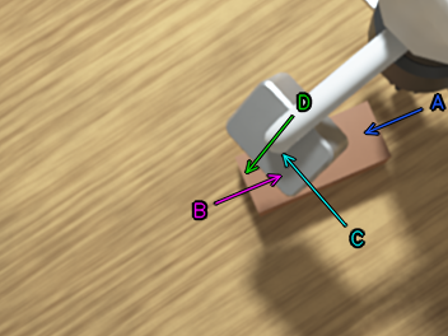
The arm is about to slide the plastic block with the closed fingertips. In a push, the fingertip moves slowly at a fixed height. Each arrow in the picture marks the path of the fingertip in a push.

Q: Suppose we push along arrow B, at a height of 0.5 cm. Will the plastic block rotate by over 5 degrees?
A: No.

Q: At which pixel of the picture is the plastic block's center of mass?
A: [312, 160]

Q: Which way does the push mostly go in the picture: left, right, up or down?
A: right
